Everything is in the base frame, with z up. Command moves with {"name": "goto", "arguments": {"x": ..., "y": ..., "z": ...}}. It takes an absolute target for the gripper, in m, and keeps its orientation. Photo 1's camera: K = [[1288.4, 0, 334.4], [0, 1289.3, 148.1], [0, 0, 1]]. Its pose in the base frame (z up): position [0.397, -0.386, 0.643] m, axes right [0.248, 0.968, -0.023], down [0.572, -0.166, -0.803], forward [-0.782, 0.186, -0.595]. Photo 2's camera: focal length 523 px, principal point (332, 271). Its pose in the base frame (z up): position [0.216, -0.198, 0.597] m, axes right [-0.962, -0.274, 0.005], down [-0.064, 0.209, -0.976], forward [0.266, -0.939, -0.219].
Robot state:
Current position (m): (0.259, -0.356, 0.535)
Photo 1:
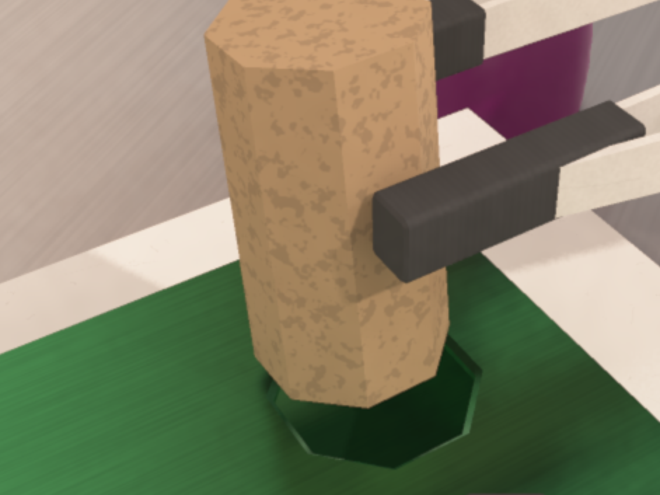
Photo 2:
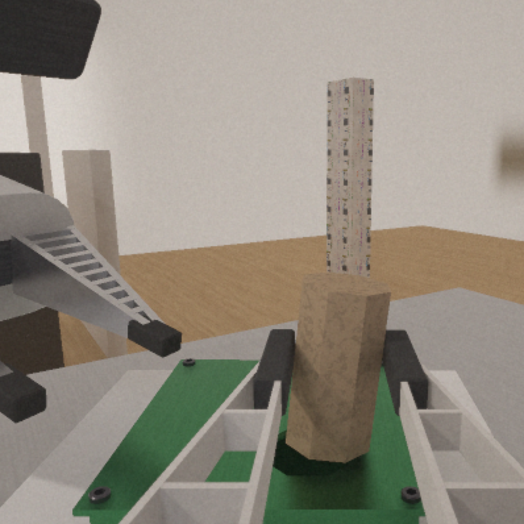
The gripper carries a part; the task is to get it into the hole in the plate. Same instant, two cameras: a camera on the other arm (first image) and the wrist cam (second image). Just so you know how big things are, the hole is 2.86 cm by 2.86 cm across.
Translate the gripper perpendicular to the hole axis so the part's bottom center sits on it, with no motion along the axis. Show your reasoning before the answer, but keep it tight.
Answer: Now at (0.259, -0.356, 0.535)
Move by (0.006, 0.002, 0.000)
x: 0.259 + 0.006 = 0.265
y: -0.356 + 0.002 = -0.354
z: 0.535 + 0.000 = 0.535
Final answer: {"name": "goto", "arguments": {"x": 0.265, "y": -0.354, "z": 0.535}}
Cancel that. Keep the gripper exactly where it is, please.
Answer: {"name": "goto", "arguments": {"x": 0.259, "y": -0.356, "z": 0.535}}
